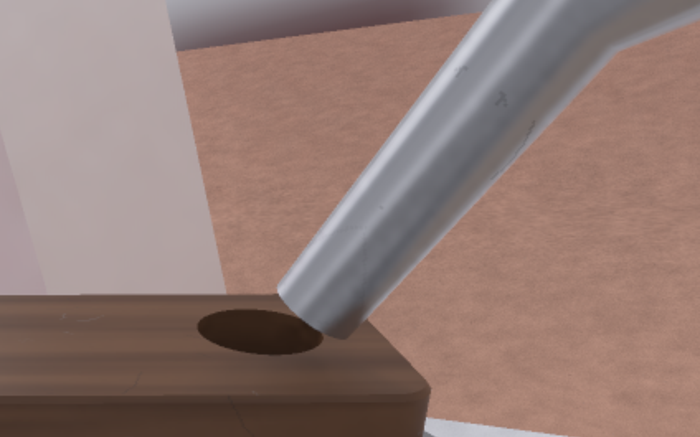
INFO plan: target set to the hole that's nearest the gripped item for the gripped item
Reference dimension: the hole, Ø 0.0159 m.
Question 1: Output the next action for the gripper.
Tilt the gripped item's back end 30° left, pivoting on its tip. Move the gripped item 6 mm left and 6 mm farther from the camera. Then push it straight in.
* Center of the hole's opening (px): (259, 330)
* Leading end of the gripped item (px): (313, 310)
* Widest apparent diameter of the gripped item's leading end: 88 px
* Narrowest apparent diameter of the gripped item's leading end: 27 px
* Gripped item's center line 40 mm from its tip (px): (561, 16)
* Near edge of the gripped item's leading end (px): (311, 326)
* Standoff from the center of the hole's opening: 6 mm
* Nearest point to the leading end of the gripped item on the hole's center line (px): (263, 288)
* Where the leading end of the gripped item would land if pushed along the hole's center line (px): (307, 354)
